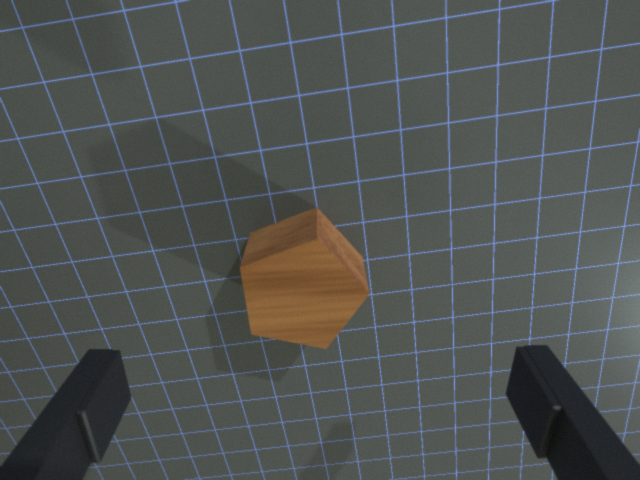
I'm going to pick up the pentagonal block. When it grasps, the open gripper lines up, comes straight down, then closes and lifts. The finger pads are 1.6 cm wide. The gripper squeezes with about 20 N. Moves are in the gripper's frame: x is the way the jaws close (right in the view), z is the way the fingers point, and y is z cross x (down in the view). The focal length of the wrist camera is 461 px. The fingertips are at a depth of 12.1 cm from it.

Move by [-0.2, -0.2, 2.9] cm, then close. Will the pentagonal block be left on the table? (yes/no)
yes

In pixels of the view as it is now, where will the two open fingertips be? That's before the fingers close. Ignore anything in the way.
[154, 305] and [472, 302]

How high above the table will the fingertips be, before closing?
3.0 cm

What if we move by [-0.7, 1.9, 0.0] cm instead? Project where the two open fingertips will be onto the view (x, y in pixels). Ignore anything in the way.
[114, 425] and [473, 421]

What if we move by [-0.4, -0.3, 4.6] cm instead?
[161, 274] and [449, 272]

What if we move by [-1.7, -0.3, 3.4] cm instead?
[111, 292] and [421, 290]

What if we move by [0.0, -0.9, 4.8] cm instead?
[172, 256] and [462, 254]

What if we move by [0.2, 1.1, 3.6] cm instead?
[176, 324] and [470, 322]
